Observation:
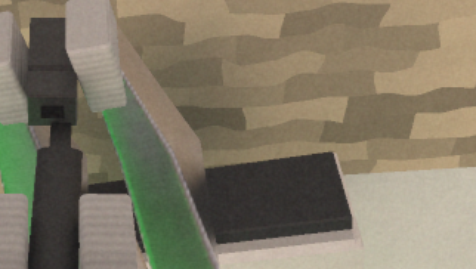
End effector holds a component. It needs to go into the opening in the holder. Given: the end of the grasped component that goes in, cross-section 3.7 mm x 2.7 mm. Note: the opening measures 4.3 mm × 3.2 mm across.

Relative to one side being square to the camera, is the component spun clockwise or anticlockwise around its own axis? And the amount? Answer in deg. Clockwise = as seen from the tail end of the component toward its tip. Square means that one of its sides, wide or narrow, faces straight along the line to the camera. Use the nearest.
2° anticlockwise
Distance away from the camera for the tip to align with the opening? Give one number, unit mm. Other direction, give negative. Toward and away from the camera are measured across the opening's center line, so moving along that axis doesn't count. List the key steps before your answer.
Tip at (61,126), opening at (52,111)
Gap along the axis ≈ 0.4 mm
Pushed straight in, it lands at (61,125)
Its miss has a component of 13.2 px further from the camera
Scale that way ≈ 3.92 px/mm
Offset = 13.2 / 3.92 = 3.4 mm
So: -3.4
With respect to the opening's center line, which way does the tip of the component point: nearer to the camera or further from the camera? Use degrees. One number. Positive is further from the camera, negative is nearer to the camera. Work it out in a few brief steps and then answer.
If it were straight, the component would be seen about 46° from end-on
It's seen about 53° from end-on
Its tail end leans 53 - 46 = 7° further from the camera, so its tip points nearer to the camera
So: -7
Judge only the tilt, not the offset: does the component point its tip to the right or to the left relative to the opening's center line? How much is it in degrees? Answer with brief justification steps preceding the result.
Tip at (61,126)
20 mm back along its center line: (55,225)
If it were straight, that would be at (62,217)
The difference has a component of 6.9 px to the left
At about 6.19 px/mm, that's 6.9 / 6.19 = 1.1 mm
Its tail end leans asin(1.1 / 20) = 3° that way, so its tip points to the right
So: 3° right
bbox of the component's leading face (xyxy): [50, 121, 71, 131]
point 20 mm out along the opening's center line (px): (52,202)
